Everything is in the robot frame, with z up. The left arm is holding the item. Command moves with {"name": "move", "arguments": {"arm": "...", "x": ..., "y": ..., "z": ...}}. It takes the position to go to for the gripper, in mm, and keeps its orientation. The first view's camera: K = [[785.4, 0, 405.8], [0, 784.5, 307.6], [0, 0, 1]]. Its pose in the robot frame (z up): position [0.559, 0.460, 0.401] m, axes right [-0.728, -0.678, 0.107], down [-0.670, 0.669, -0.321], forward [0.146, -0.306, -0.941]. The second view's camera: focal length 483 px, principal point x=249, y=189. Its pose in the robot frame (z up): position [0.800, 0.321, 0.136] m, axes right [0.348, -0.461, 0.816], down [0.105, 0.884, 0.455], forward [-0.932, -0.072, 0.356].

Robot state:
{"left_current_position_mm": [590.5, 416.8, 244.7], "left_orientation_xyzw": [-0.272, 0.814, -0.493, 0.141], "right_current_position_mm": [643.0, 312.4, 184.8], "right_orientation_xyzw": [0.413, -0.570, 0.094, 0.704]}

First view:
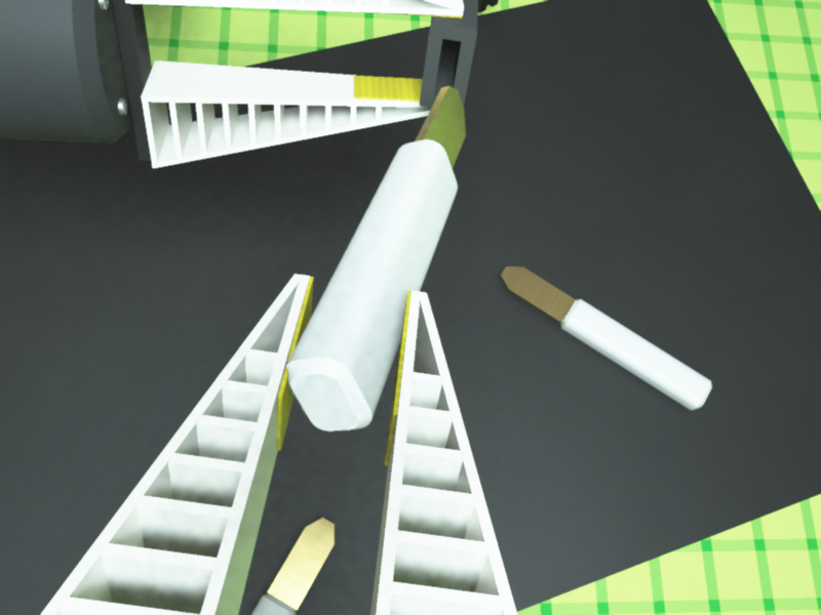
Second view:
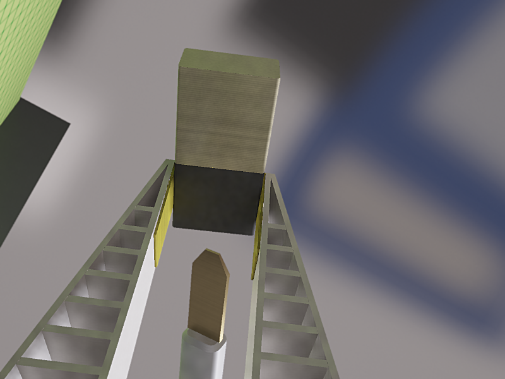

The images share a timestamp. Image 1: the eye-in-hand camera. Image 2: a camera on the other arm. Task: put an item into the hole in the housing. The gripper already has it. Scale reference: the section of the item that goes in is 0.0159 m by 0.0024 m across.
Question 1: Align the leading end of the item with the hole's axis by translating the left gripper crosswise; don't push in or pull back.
{"name": "move", "arguments": {"arm": "left", "x": 593.9, "y": 419.5, "z": 244.2}}
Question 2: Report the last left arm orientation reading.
[-0.272, 0.814, -0.493, 0.141]
